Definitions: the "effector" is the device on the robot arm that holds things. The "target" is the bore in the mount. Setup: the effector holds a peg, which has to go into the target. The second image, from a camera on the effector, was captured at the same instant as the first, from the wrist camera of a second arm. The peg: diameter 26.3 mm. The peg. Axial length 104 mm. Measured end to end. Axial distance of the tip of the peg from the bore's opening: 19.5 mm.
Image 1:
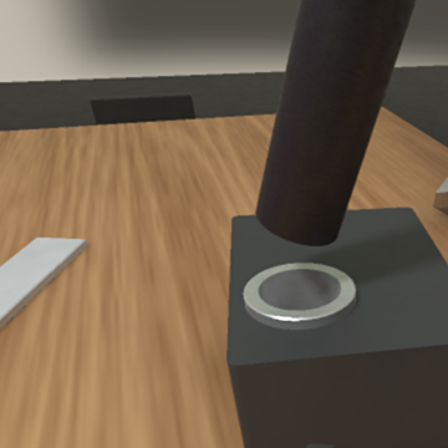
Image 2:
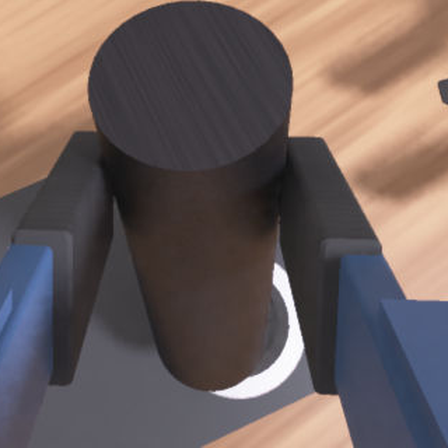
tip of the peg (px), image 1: (297, 222)
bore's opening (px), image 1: (300, 288)
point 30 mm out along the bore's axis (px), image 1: (292, 197)
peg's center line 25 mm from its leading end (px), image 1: (318, 144)
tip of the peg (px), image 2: (210, 331)
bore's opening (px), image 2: (237, 321)
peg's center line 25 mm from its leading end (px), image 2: (207, 293)
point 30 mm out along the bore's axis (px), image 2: (241, 324)
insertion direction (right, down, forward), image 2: [0.03, 0.34, 0.94]
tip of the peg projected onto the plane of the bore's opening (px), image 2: (210, 328)
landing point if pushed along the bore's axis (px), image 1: (301, 277)

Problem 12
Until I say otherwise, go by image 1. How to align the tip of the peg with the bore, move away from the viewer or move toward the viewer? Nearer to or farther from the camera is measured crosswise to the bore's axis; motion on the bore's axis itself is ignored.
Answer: toward

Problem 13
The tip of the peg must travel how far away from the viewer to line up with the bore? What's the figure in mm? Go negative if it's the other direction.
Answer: -7.1

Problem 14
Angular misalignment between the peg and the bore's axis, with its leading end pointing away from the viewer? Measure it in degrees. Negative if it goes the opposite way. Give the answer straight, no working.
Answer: 5

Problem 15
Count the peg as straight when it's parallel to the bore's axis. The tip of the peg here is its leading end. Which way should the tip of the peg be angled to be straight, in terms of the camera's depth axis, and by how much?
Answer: Toward the camera, 5°

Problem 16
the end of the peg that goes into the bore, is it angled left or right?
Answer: left

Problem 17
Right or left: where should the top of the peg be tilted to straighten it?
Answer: left
